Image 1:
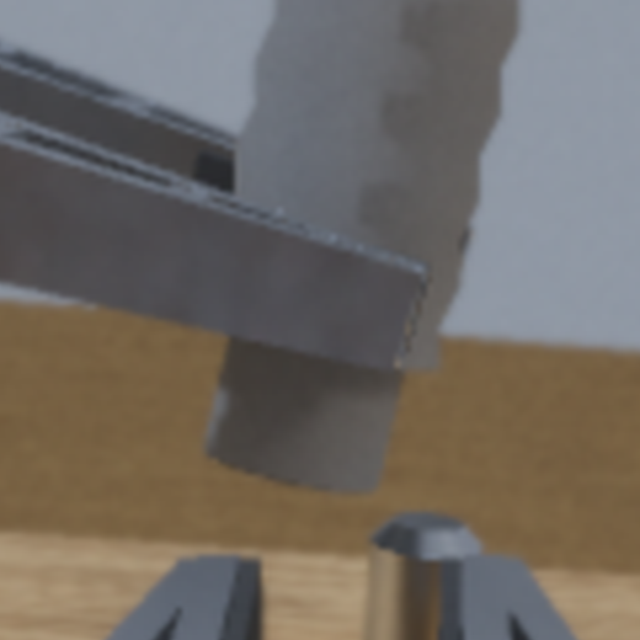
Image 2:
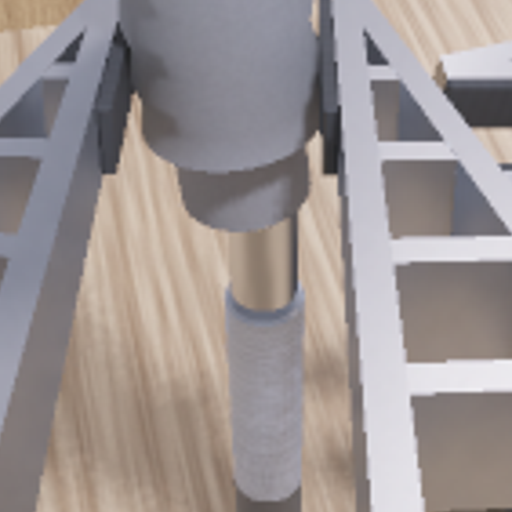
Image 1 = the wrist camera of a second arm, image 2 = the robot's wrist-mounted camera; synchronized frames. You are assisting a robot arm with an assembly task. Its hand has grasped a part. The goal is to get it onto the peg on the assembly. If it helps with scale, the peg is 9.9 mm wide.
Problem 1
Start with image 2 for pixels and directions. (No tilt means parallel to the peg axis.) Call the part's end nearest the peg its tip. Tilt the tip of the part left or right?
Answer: Left
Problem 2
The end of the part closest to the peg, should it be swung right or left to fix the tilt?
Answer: It should be swung left.
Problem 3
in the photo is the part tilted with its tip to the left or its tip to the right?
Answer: right
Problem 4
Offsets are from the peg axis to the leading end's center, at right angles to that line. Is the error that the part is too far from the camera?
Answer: No
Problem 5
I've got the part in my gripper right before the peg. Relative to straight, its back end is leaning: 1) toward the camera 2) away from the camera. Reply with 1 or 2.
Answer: 2
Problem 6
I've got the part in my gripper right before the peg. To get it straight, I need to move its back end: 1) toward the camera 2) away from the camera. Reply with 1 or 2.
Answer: 1
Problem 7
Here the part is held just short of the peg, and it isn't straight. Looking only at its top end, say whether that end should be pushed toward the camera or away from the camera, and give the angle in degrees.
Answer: Toward the camera, 6.9°
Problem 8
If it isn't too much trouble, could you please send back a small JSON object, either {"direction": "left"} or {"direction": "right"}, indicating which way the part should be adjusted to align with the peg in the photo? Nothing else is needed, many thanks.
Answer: {"direction": "right"}
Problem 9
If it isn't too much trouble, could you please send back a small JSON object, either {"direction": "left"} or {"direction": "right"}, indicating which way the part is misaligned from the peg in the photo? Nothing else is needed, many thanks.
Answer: {"direction": "left"}
